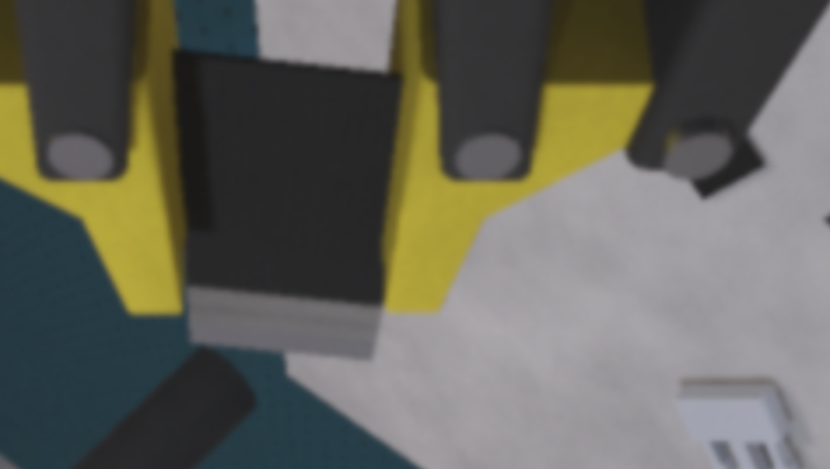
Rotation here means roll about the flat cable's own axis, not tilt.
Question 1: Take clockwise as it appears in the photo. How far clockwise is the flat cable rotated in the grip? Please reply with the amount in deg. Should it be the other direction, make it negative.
6

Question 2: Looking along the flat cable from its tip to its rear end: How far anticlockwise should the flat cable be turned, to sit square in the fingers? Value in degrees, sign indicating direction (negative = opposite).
-6

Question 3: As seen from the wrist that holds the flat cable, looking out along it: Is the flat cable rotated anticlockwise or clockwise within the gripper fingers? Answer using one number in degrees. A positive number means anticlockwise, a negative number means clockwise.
-6

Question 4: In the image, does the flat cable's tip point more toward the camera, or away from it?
away
